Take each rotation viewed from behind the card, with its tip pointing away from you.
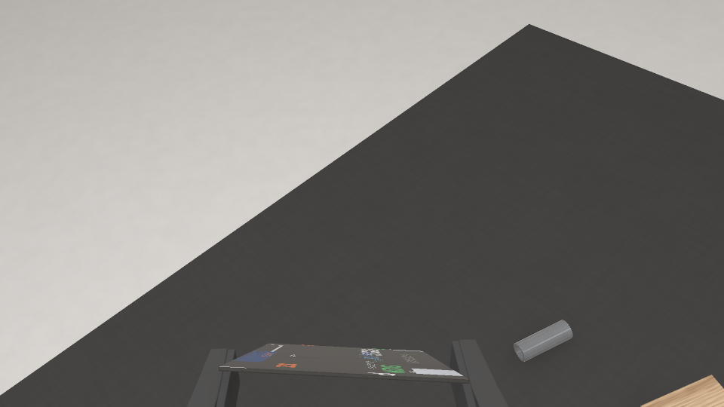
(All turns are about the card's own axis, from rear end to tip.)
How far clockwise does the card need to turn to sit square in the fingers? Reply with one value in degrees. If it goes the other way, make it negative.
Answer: -5

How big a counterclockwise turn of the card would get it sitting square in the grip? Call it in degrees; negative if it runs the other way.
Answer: +5
